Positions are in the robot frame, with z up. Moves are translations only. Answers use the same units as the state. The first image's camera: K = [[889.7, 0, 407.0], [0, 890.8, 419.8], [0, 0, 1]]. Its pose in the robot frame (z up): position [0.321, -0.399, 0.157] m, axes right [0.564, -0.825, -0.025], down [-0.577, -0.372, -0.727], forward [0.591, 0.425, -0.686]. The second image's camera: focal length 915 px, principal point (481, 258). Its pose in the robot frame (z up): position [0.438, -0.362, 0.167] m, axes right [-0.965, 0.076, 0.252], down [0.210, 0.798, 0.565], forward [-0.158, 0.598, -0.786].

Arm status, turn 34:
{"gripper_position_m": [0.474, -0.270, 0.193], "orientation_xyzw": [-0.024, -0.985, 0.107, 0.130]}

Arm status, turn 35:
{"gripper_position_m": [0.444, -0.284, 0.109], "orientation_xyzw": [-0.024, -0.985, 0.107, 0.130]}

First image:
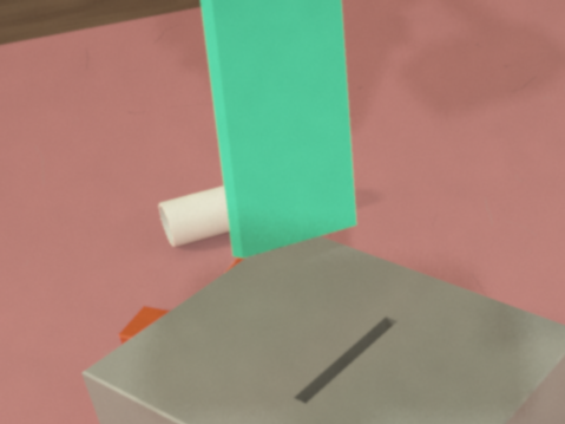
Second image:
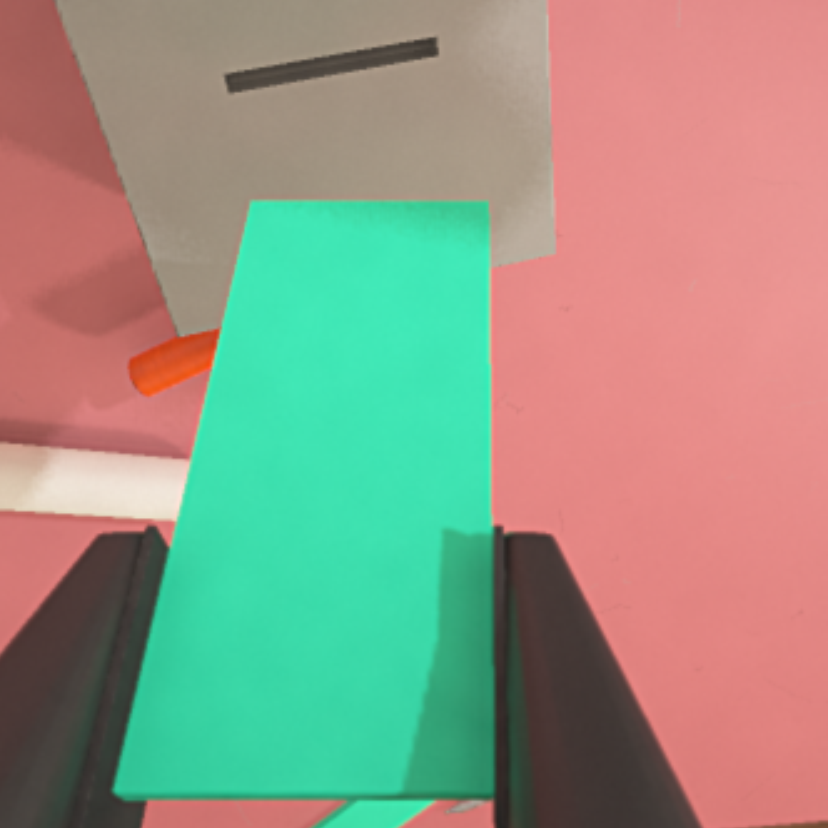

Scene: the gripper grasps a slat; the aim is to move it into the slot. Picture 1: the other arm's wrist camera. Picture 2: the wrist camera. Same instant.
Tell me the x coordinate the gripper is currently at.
0.444
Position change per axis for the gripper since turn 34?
[-0.030, -0.014, -0.084]
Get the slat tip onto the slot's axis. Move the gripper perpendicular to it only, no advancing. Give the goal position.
[0.444, -0.294, 0.109]
